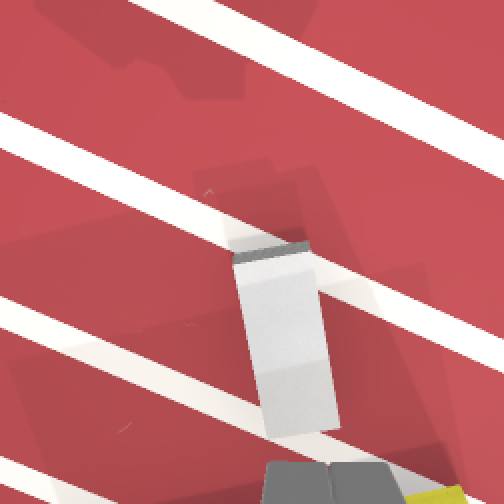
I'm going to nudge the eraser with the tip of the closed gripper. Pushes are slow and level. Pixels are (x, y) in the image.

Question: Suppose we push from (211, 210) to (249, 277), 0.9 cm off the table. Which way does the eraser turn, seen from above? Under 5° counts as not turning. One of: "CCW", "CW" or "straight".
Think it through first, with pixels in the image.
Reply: In the image, it goes mostly down.
The center of mass is at (287, 341).
The push's line passes through the center of mass.
Pushing down, through the center of mass, slides it with almost no turn.
Answer: straight
